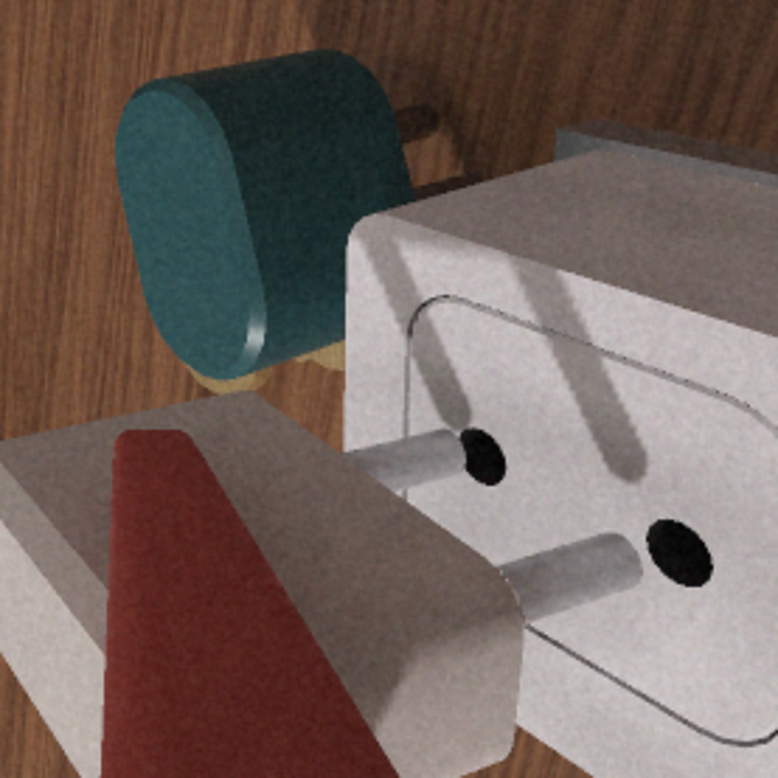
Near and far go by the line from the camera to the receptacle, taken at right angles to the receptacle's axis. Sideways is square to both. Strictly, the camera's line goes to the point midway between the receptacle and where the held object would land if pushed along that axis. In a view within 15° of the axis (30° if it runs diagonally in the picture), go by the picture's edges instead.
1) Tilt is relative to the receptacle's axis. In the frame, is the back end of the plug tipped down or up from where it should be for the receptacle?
up
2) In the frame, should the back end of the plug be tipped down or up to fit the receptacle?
down
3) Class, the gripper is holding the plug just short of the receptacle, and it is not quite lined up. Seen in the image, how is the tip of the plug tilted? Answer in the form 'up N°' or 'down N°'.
down 8°
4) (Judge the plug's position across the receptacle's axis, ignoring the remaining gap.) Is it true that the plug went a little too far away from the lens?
Yes
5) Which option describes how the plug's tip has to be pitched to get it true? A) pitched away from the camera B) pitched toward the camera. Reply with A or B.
A
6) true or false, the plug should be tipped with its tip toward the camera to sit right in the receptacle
false
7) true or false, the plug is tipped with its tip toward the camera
true
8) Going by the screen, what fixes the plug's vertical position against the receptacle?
Bring it lower
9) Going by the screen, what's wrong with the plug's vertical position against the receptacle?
It's high
